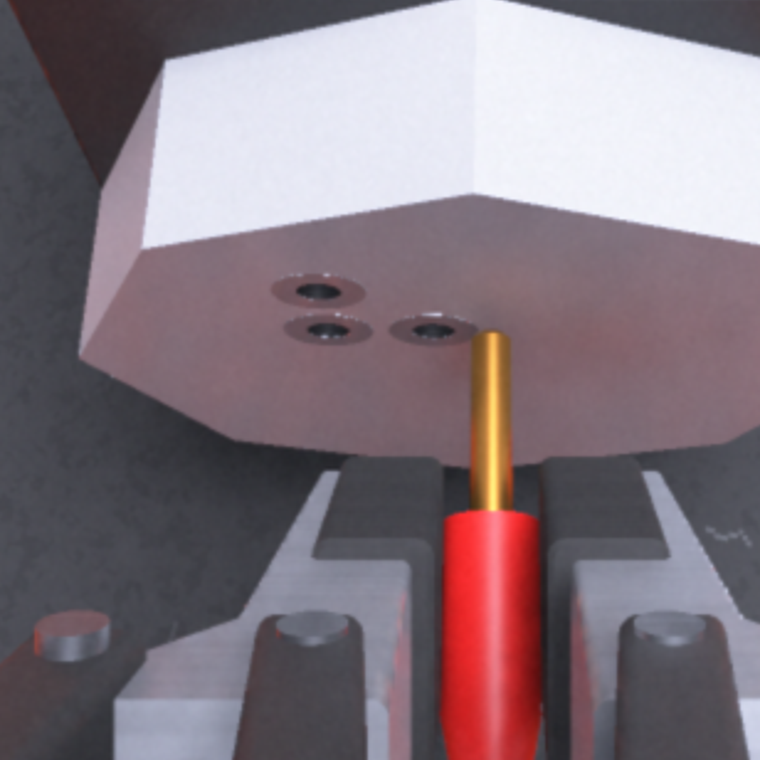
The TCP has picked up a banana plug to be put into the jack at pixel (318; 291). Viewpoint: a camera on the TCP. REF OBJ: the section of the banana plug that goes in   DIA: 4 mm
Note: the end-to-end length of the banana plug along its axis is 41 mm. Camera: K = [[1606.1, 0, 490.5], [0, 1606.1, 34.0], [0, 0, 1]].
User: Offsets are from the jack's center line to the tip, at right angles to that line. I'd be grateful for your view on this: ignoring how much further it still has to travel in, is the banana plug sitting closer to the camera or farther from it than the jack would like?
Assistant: farther
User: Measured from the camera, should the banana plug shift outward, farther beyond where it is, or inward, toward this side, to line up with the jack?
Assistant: Inward
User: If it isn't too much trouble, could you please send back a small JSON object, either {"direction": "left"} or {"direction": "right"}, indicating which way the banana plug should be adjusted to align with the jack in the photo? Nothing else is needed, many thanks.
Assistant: {"direction": "left"}
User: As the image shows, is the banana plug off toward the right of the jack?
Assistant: Yes
